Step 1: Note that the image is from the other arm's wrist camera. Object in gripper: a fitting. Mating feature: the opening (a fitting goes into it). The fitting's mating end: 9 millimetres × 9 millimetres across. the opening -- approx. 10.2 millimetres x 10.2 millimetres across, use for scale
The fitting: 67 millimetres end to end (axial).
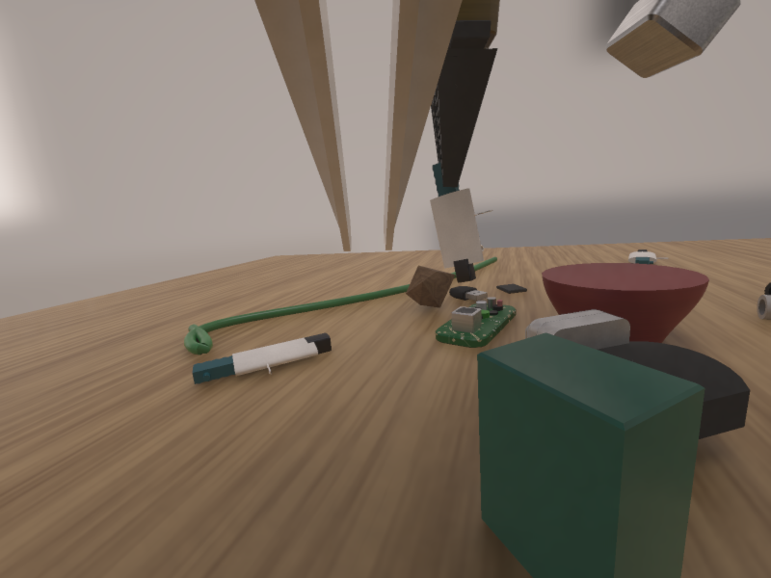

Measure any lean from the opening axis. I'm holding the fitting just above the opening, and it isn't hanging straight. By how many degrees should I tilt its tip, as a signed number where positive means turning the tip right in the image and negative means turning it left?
-10°
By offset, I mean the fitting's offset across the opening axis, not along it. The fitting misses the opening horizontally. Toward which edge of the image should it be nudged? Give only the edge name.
left
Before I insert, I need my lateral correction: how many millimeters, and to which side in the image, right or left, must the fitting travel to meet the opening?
1 mm, left
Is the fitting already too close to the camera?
No
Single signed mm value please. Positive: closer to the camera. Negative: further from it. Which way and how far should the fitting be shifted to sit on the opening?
4
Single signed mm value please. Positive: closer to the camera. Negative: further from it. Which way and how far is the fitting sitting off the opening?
-4
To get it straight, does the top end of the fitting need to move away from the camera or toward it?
Toward
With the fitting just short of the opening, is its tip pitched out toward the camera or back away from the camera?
Out toward the camera
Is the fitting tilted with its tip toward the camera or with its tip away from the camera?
It's tilted 7° with its tip toward the camera.
